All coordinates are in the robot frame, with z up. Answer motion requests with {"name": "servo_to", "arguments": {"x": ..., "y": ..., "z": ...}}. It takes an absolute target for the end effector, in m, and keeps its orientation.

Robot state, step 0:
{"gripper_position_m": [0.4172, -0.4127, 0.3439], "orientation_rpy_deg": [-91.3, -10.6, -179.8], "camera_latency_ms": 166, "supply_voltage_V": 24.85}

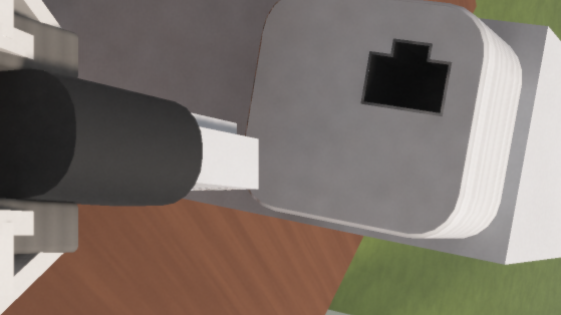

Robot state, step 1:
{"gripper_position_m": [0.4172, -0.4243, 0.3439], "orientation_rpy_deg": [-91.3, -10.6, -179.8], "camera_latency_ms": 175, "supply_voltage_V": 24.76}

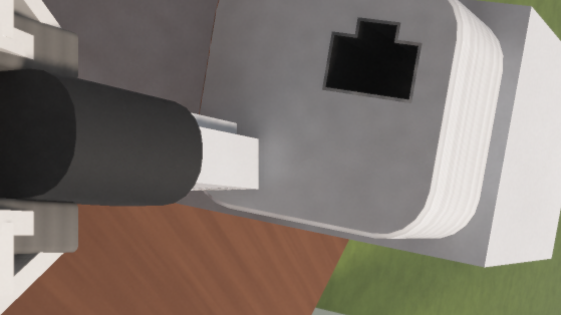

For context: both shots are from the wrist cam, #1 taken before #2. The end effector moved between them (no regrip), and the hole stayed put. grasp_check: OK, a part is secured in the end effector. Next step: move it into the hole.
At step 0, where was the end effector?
[0.4172, -0.4127, 0.3439]
